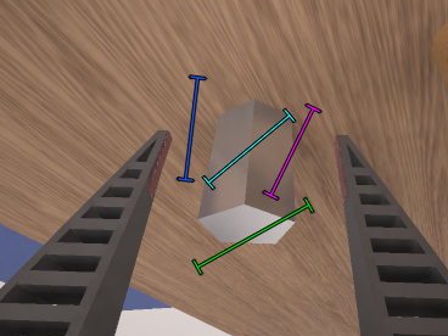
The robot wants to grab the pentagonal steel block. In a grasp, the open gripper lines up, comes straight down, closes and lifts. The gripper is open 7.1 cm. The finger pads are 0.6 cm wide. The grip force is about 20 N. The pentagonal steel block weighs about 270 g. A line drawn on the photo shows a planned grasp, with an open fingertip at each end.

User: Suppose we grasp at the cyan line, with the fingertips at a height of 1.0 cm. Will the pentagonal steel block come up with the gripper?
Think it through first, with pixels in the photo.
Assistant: Open fingertips: (208, 182) and (289, 115)
Way in: clear.
The fingers overlap it by 3.5 cm from their tips.
Width at the pads: 3.2 cm
Once gripped, the pads press on it head-on.
Weight: about 270 g
Center of mass: (251, 167), 0.3 cm horizontally from the middle of where it's gripped
The pads can hold that.
Answer: Yes.
